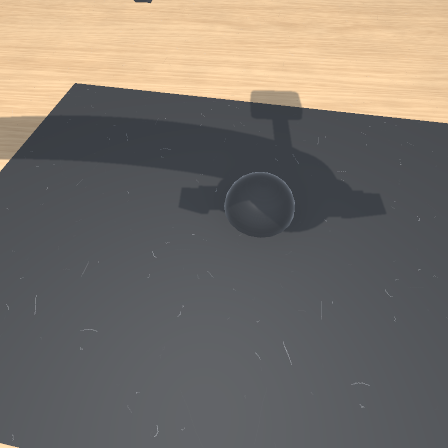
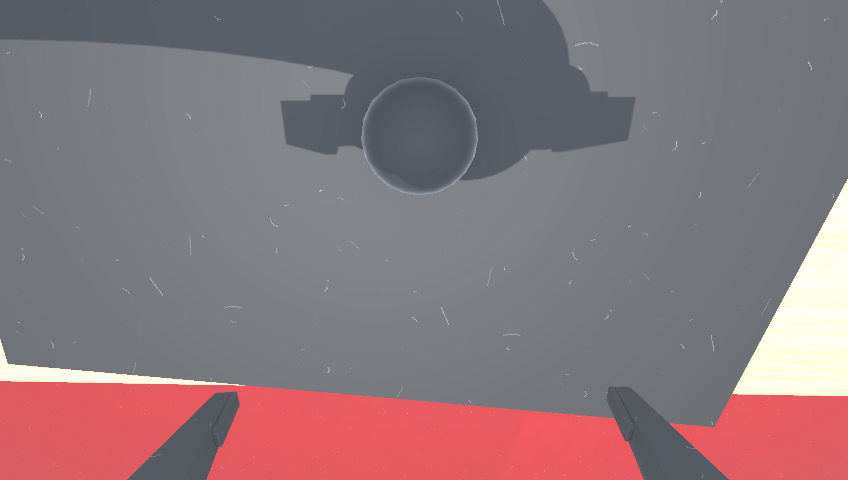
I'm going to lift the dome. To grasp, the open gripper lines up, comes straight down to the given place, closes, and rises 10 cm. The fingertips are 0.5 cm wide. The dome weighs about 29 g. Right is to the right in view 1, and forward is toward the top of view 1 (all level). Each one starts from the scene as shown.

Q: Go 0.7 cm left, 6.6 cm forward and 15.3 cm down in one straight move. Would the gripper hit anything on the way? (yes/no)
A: yes

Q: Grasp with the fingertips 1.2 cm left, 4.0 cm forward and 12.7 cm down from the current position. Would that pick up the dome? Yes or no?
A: No
